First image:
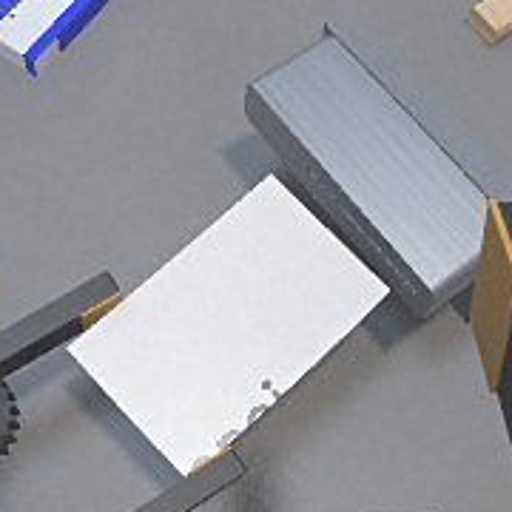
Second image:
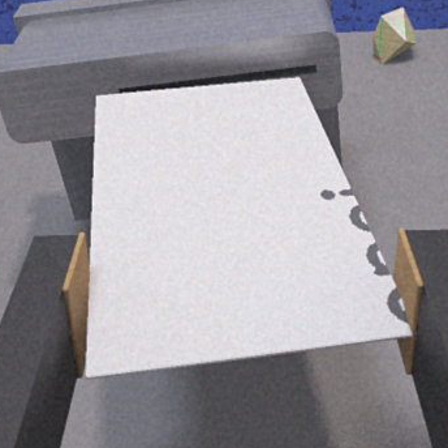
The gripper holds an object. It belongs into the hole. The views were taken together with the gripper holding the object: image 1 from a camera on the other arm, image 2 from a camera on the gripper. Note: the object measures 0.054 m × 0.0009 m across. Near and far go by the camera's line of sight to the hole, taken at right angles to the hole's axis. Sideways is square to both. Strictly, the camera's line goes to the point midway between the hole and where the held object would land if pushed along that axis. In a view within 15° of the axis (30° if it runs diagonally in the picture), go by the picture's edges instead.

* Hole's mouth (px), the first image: [360, 229]
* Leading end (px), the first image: [329, 232]
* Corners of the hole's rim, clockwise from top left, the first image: [308, 166], [416, 291], [415, 294], [307, 170]
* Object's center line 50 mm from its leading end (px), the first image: [214, 336]
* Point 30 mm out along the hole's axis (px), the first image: [286, 280]
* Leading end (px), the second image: [199, 87]
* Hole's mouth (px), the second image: [217, 80]
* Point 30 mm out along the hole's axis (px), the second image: [215, 140]
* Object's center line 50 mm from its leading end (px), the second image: [225, 210]
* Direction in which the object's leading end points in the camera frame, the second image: [-0.13, -0.50, 0.86]
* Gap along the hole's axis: 10.1 mm
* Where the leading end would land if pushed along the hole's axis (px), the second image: [200, 70]
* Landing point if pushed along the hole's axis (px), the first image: [354, 215]
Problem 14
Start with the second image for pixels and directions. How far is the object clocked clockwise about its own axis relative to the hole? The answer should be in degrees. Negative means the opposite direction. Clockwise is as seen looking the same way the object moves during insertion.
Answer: 6
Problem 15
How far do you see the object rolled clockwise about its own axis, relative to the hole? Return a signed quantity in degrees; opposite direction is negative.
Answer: 6
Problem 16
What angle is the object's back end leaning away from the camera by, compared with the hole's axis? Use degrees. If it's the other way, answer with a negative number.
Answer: 1
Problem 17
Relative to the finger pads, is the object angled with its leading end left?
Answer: Yes
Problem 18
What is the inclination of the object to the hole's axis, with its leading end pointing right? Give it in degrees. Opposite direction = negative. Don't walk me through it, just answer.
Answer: -8
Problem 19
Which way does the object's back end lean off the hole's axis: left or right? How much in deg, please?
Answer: Right, 8 degrees
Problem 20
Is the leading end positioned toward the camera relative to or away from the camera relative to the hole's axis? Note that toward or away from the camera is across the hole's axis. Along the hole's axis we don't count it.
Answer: Toward
